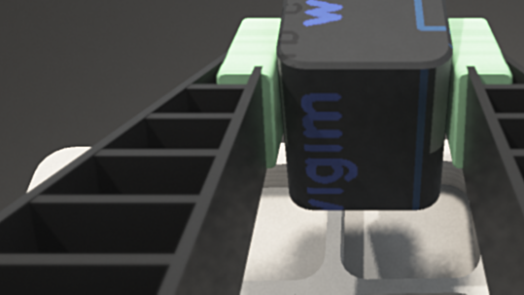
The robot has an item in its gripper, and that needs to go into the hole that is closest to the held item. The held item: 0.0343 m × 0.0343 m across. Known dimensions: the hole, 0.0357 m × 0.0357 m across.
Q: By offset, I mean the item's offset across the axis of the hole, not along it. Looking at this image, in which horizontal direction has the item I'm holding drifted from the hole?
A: To the left.
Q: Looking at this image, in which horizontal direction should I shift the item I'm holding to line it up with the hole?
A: To the right.
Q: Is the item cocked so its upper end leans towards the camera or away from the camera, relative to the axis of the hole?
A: away
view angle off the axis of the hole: 33°
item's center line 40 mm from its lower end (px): (364, 19)
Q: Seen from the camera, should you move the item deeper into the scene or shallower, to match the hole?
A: Deeper
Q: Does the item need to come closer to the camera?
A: No.
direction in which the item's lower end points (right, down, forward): [0.00, 0.81, 0.59]
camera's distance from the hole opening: 20.0 cm
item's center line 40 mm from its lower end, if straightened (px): (356, 34)
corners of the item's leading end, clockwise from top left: (301, 110), (427, 110), (437, 210), (291, 210)
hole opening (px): (408, 216)
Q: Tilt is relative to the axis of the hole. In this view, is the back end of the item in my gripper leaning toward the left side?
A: No
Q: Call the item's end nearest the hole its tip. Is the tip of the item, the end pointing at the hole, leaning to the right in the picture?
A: No
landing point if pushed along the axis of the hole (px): (369, 221)
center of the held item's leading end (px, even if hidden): (364, 156)
